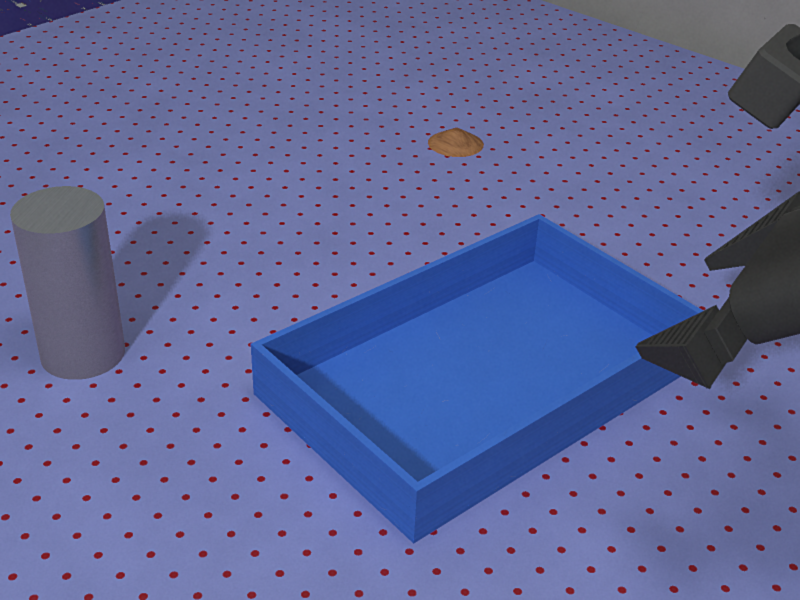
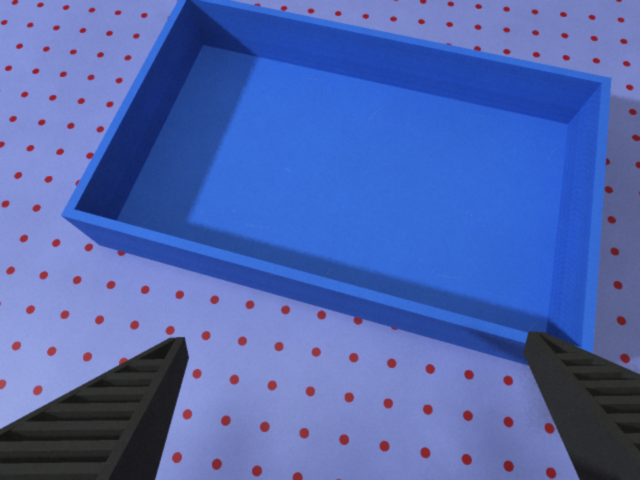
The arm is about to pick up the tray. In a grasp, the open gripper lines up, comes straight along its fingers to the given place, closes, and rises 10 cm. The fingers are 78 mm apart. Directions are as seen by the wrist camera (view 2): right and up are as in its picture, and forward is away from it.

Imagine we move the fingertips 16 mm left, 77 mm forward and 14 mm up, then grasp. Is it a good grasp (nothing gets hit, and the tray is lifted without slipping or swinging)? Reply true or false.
false

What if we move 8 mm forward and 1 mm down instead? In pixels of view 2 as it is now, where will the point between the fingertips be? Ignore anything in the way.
(353, 340)

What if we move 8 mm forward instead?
(353, 337)

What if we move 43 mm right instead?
(543, 344)

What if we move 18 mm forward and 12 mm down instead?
(350, 372)
